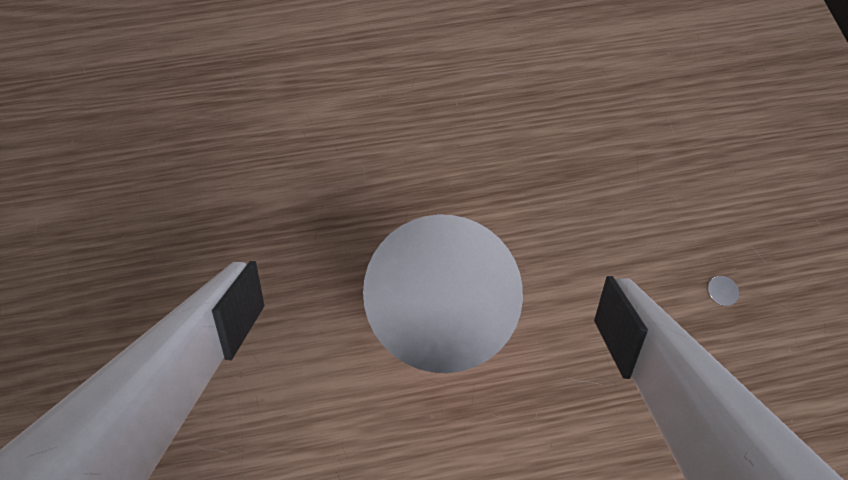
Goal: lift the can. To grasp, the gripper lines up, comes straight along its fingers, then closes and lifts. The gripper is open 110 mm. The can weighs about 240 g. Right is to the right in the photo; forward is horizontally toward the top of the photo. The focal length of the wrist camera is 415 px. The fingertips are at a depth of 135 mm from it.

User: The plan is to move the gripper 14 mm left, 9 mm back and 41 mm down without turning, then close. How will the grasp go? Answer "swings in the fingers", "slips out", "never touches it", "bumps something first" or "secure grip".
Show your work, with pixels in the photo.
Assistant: Open fingertips: (261, 323) and (527, 335)
Their height above the table: 96 mm
Way in: clear.
The fingers overlap it by 30 mm from their tips.
Width at the pads: 50 mm
Once gripped, the pads press on it about 20° from head-on.
Weight: about 240 g
Center of mass: (437, 313)
The pads can hold that.
Answer: secure grip

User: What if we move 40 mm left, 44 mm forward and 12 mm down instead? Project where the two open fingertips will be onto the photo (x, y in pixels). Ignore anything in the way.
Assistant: (182, 177) and (468, 188)

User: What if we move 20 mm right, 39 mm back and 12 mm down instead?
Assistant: (323, 407) and (661, 424)

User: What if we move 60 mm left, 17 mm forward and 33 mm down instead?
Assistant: (150, 257) and (415, 268)

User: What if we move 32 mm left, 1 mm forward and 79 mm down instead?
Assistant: (258, 310) and (474, 319)

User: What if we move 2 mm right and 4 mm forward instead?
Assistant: (268, 270) and (603, 285)

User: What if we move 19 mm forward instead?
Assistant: (267, 229) and (593, 242)
